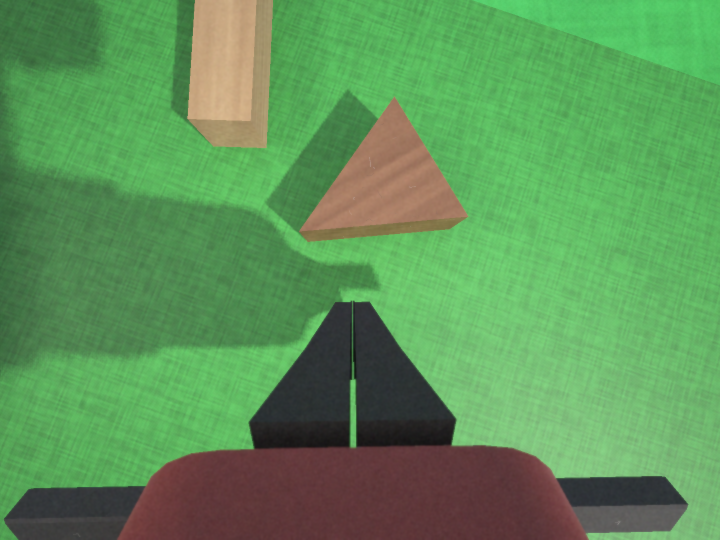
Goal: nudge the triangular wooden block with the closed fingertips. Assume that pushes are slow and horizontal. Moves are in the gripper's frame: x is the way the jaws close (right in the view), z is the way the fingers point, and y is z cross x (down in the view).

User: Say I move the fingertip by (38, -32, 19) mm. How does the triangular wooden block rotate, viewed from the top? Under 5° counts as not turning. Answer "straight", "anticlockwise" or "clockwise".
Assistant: anticlockwise

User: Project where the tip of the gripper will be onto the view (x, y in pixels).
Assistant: (455, 213)

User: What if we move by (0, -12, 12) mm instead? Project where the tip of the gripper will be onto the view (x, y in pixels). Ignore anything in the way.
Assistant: (352, 270)

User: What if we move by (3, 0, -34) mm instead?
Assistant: (363, 384)

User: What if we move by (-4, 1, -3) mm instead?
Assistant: (342, 322)
